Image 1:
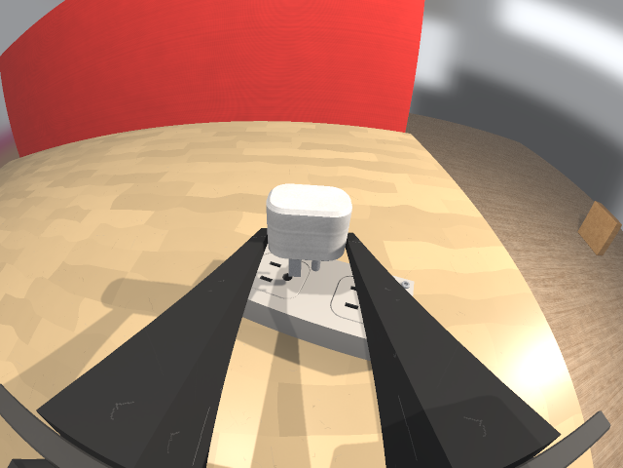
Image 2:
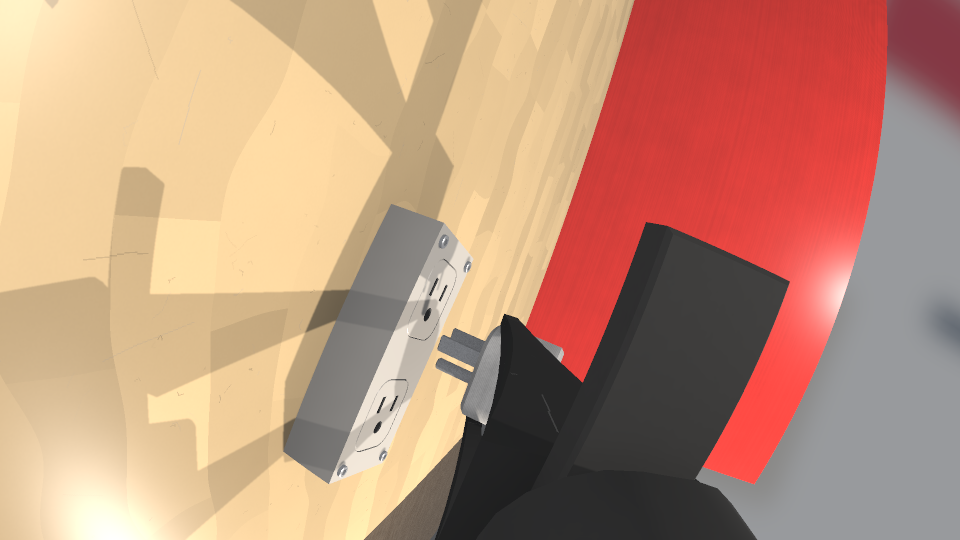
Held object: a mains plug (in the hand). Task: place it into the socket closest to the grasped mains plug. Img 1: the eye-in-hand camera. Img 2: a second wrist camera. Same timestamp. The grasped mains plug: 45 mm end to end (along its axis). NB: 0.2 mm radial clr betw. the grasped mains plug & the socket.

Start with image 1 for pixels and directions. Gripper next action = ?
Twist the mains plug 19° clockwise, as seen from its back end. Move the mains plug 15.1 mm left and 6.1 mm farther from the camera. Then push it straight in.
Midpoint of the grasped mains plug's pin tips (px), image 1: (304, 268)
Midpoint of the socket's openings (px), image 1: (278, 274)
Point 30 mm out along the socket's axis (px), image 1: (276, 235)
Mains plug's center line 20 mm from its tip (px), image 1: (306, 239)
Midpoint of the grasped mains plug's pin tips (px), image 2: (441, 349)
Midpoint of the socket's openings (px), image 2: (433, 301)
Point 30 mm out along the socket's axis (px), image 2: (500, 330)
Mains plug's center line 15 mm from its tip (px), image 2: (475, 365)
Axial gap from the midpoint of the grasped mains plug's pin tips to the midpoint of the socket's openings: 11.5 mm
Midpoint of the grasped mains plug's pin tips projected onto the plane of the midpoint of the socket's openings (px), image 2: (417, 338)
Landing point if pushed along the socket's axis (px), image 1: (304, 281)
